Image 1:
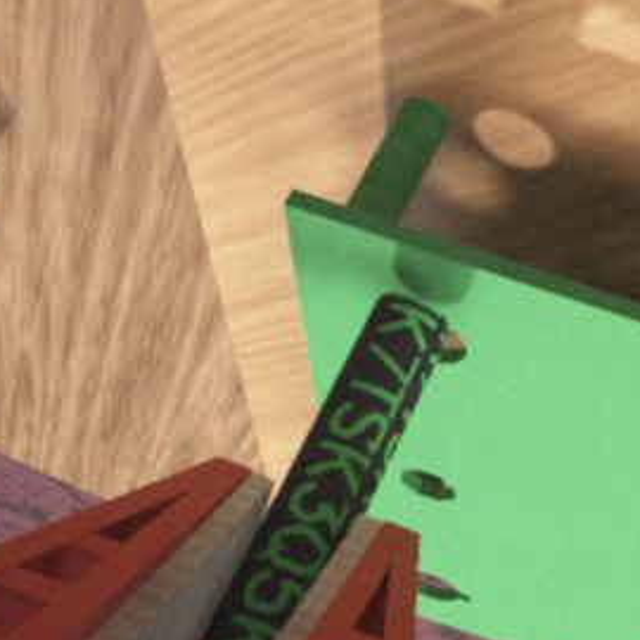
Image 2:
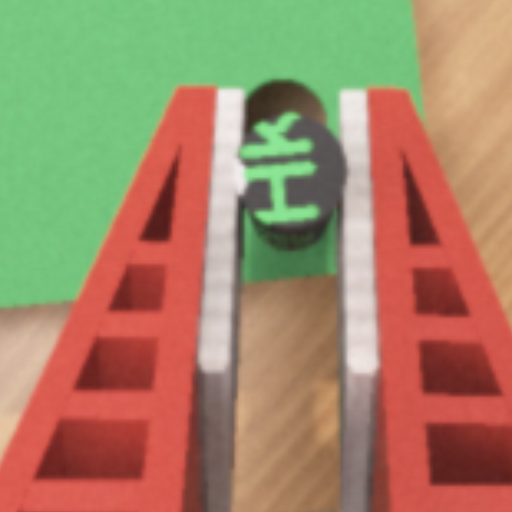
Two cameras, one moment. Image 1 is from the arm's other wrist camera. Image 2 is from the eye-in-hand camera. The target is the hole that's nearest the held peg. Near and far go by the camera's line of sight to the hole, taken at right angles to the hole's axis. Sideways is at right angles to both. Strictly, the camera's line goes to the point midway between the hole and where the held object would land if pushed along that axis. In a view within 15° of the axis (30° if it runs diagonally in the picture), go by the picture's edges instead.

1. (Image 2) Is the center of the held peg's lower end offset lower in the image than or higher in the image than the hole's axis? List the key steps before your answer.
Tip at (290, 212), hole at (282, 123)
Gap along the axis ≈ 3.3 mm
Pushed straight in, it lands at (290, 214)
Its miss has a component of 91.0 px down in the image
Scale that way ≈ 10.84 px/mm
Offset = 91.0 / 10.84 = 8.4 mm
Final answer: Lower
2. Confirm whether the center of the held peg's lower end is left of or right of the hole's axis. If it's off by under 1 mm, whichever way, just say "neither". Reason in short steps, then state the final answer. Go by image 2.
Tip at (290, 212), hole at (282, 123)
Gap along the axis ≈ 3.3 mm
Pushed straight in, it lands at (290, 214)
Its miss has a component of 7.7 px right
Scale that way ≈ 10.86 px/mm
Offset = 7.7 / 10.86 = 0.7 mm
Final answer: neither
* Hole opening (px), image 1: (426, 338)
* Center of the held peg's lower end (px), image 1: (413, 318)
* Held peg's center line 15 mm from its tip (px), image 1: (344, 458)
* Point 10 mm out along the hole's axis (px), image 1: (385, 423)
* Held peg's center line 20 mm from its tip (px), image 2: (290, 198)
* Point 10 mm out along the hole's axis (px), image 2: (282, 111)
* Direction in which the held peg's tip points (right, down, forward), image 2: [-0.01, 0.12, 0.99]
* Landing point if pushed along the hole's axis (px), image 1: (427, 289)
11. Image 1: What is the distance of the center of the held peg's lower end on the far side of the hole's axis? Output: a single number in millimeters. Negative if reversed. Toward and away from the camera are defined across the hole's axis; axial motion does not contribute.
-8.2
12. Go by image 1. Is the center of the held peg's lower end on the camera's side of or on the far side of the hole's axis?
Camera's side
